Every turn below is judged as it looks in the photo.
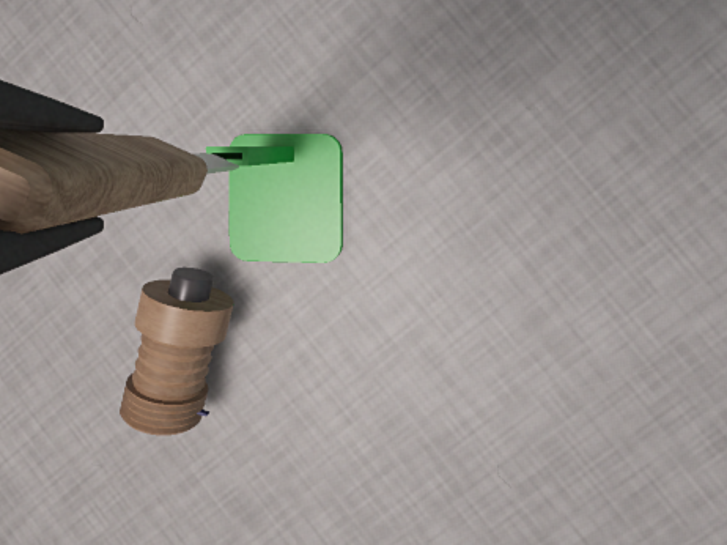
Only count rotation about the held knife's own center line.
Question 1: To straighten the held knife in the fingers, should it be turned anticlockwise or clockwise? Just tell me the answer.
anticlockwise
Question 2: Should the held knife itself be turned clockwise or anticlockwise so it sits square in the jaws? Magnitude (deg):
anticlockwise, 24 deg
